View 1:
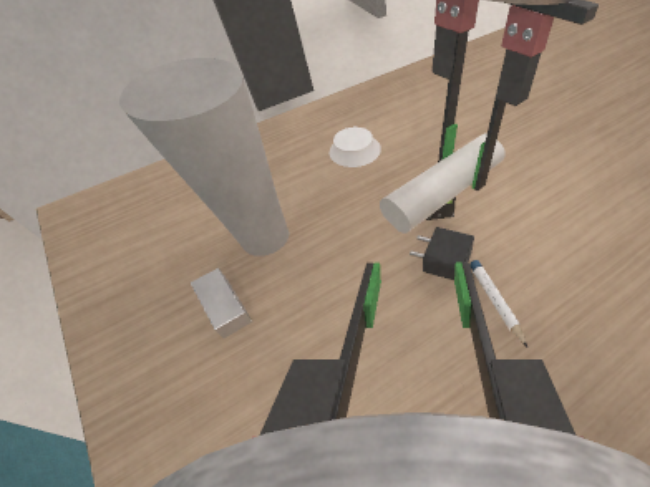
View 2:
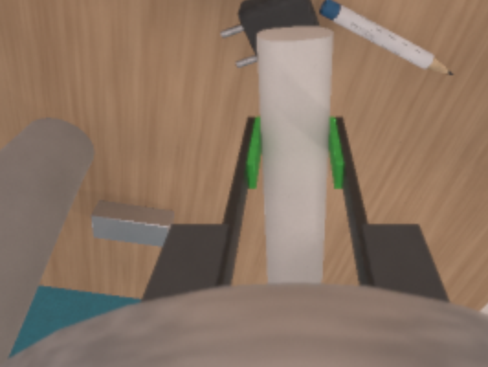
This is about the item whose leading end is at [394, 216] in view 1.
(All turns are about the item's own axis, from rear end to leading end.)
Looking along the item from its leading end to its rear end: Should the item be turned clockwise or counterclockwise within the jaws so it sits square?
counterclockwise
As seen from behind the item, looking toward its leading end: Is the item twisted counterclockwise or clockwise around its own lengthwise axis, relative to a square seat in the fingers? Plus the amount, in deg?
counterclockwise, 20°
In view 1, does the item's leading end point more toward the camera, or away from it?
toward
